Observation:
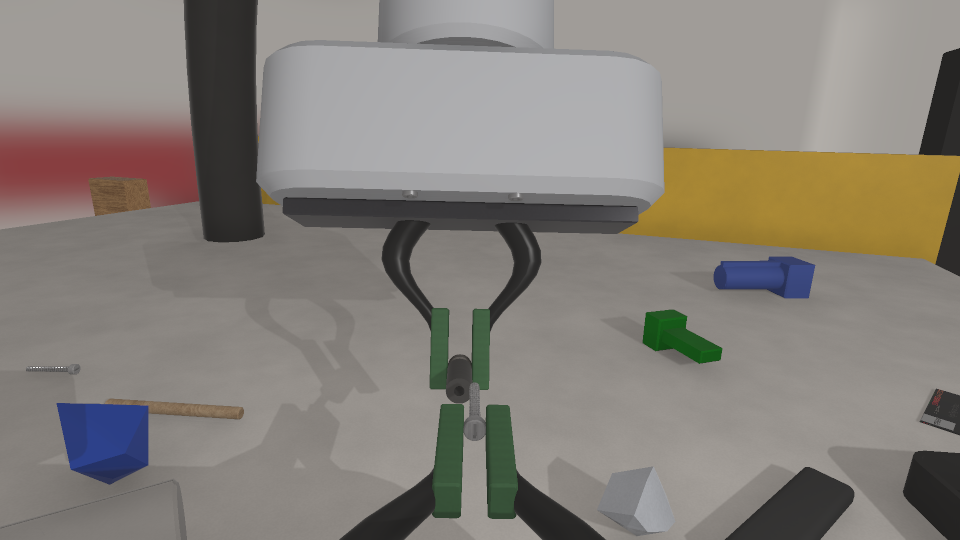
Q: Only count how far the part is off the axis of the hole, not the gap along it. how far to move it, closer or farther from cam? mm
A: farther, 4.6 mm
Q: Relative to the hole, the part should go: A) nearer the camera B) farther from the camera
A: B
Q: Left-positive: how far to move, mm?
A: 4.7 mm
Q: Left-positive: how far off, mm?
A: -4.7 mm
